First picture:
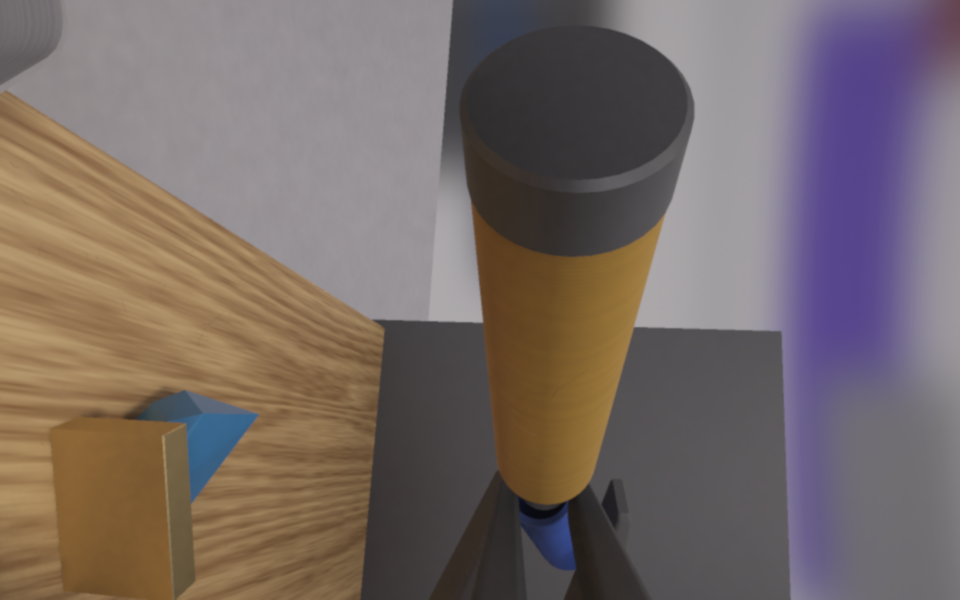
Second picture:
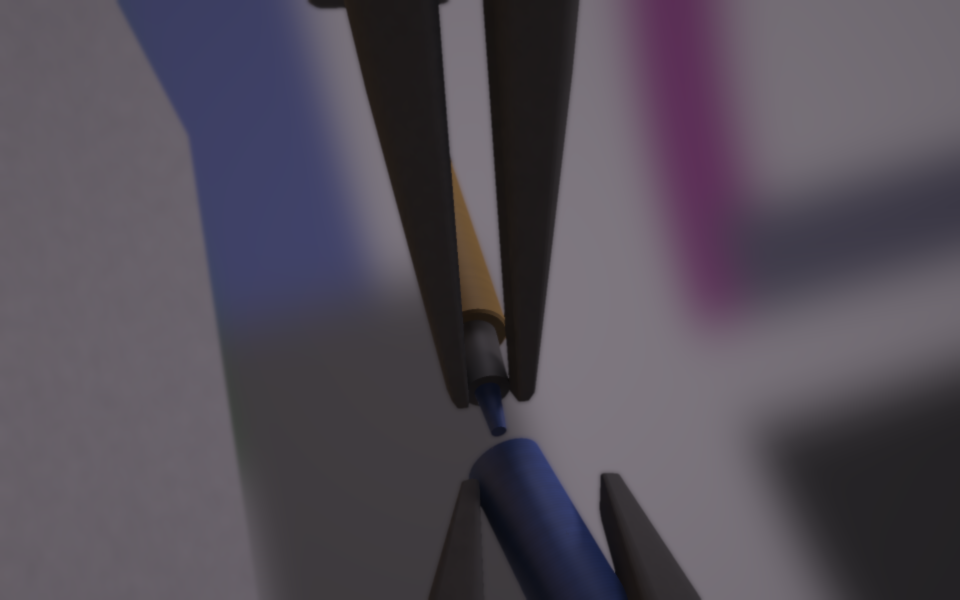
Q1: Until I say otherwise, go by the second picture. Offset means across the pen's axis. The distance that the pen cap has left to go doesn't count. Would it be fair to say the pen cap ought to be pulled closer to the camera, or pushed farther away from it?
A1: pulled
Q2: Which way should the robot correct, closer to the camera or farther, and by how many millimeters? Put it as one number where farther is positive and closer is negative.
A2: -3.2 mm
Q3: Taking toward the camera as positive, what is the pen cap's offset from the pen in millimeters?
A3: -3.2 mm
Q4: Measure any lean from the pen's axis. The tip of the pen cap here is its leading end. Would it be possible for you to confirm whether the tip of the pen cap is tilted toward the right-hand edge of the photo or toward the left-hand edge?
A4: It is tilted toward the left-hand edge.
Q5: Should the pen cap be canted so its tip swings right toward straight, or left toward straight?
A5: Right
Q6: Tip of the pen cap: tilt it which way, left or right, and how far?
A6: 11° to the right
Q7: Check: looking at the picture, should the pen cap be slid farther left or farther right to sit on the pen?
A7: Farther right
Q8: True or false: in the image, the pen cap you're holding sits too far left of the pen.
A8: True
